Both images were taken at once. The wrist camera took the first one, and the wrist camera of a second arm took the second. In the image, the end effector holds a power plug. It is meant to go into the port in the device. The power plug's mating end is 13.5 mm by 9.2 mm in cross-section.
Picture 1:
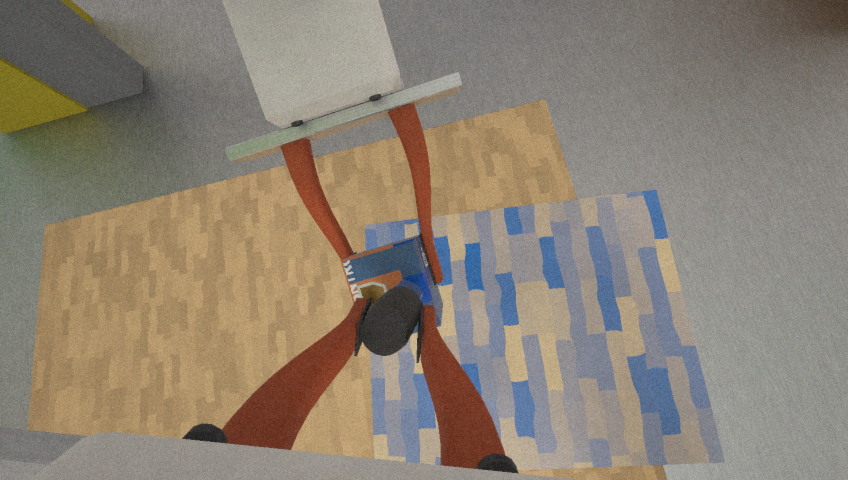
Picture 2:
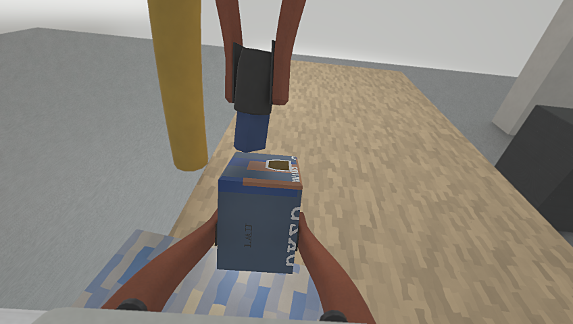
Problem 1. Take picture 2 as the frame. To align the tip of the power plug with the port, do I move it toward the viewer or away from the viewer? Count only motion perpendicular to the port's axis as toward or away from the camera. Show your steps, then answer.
Picture 2: leading end at (248, 148), port at (278, 164)
Picture 1: leading end at (408, 298), port at (375, 301)
Let g be the gap along the axis, d the offset away from picture 2's camera, and s the offset to the right in picture 2
s ≈ -14.4 mm
In picture 2 it looks 6.3 mm out along the axis: 0.95 g + 0.31 d + 0.02 s = 6.3
In picture 1 it looks 9.1 mm across the axis (right is positive): 0.88 d - 0.48 s = 9.1
Solving: g = 6.1 mm, d = 2.5 mm
=> toward
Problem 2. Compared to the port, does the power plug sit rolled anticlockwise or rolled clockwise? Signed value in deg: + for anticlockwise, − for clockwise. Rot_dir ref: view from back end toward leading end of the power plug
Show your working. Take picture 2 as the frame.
Across its leading end, its midline runs from (240, 145) to (255, 151)
Matched to the port, that would run from (238, 146) to (258, 149)
So it's rolled about 35° clockwise
=> -35
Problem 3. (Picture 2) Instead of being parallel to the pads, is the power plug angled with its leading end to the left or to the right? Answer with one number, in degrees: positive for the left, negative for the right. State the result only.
+8
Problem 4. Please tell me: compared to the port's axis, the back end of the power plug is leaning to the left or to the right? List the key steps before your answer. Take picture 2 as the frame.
Leading end at (248, 148)
30 mm back along its center line: (256, 80)
If it were straight, that would be at (251, 79)
The difference has a component of 4.8 px to the right
At about 2.4 px/mm, that's 4.8 / 2.4 = 2.0 mm
Its back end leans asin(2.0 / 30) = 4° that way, so its leading end points to the left
=> right
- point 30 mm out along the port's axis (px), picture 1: (357, 320)
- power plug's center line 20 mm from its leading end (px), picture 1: (398, 312)
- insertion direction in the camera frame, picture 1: [0.07, -0.05, 1.00]
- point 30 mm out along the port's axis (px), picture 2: (284, 97)
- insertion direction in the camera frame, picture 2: [-0.09, 0.95, 0.30]
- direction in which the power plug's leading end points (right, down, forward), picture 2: [-0.16, 0.94, 0.29]
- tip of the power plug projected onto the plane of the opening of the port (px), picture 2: (247, 161)
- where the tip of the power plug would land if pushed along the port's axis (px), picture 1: (410, 295)
